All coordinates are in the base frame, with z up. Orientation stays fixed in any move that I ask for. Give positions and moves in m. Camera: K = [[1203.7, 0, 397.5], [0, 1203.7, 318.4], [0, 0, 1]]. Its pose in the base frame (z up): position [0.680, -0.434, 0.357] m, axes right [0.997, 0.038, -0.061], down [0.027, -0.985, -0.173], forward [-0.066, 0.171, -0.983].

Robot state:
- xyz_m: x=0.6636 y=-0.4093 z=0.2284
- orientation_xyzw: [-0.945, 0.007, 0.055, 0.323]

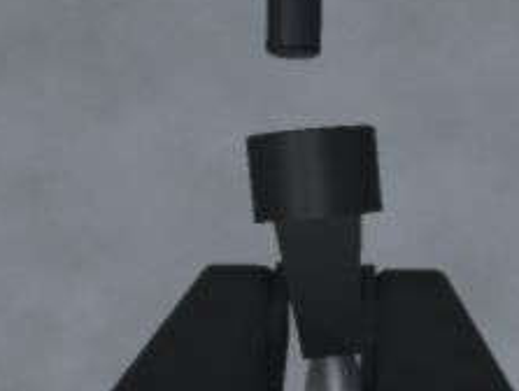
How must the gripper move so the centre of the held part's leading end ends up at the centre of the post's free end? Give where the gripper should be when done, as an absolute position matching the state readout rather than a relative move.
x=0.6619 y=-0.4021 z=0.2313
